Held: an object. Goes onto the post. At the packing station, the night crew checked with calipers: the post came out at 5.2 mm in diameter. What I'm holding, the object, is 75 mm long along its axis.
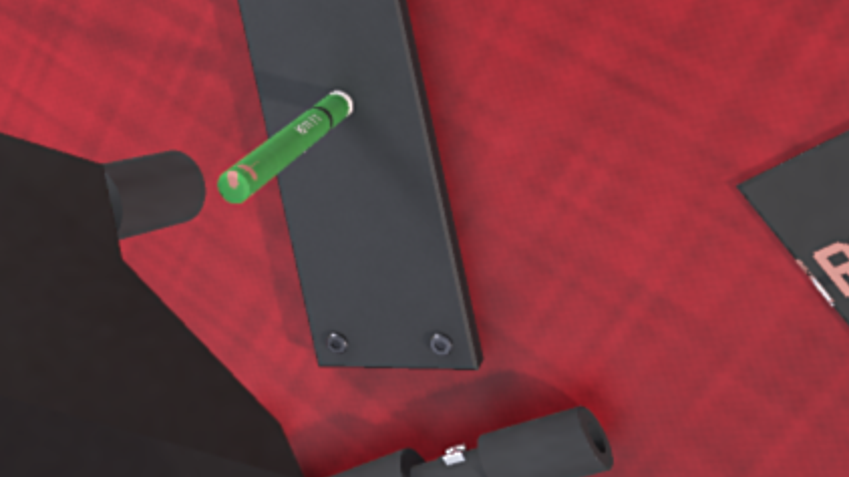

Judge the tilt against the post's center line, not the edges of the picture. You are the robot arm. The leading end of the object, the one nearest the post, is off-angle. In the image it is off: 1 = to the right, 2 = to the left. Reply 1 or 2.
1

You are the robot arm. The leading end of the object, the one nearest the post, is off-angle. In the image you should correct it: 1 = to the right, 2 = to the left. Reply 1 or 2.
2

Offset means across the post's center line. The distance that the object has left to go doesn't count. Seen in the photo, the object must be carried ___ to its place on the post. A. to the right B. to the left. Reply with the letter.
A

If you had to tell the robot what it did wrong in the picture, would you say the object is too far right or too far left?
I'd say it's too far left.

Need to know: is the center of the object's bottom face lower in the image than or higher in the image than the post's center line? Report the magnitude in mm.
0 mm

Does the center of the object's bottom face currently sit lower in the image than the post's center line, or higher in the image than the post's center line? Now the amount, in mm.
0 mm

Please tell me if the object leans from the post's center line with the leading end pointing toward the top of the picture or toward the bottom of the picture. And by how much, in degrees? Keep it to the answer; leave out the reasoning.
Down, 6°

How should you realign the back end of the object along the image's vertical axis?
Tilt it down
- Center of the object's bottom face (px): (177, 186)
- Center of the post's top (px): (231, 188)
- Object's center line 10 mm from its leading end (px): (136, 195)
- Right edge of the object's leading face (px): (207, 194)
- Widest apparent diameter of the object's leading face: 74 px
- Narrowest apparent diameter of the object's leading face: 56 px
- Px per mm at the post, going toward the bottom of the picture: 6.2
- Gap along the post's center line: 4 mm
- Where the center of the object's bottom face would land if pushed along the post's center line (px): (189, 177)
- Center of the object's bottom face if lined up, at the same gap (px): (220, 197)
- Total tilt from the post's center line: 14°
